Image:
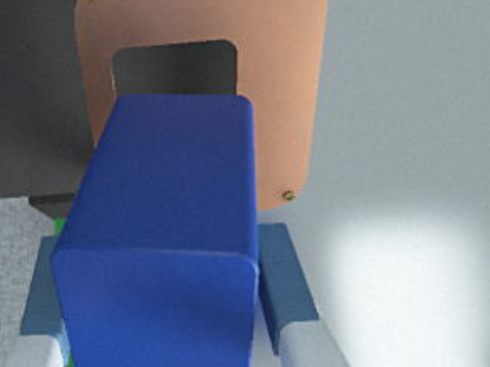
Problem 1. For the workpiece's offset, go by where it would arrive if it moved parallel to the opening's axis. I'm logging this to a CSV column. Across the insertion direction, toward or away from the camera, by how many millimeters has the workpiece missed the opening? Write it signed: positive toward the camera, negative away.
-3.5
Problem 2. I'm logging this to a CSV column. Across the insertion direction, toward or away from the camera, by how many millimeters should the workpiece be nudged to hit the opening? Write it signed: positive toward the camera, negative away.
3.5
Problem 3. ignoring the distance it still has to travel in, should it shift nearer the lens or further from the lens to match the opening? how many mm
nearer the lens, 3.5 mm
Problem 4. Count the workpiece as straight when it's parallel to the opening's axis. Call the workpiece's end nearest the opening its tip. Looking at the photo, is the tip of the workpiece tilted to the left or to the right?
To the right.
